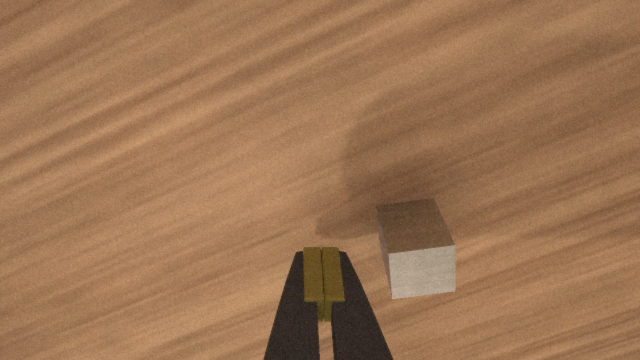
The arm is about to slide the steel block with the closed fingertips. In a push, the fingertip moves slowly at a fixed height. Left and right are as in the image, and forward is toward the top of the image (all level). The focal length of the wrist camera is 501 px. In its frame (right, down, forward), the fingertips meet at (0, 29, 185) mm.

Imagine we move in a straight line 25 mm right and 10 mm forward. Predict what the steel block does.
It slides, and turns clockwise by about 20° (seen from above).

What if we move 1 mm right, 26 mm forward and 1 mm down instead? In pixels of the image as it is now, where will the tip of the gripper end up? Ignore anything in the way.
(323, 195)

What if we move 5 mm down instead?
(320, 249)
